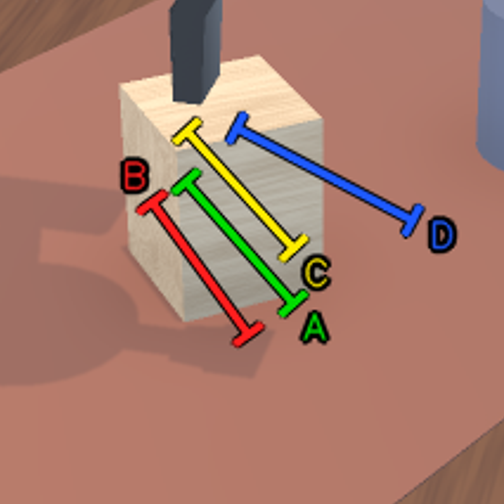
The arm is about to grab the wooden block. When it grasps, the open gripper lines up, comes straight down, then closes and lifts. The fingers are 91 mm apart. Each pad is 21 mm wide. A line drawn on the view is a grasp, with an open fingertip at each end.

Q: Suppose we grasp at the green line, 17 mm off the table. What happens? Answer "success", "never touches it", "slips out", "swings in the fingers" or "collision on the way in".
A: success
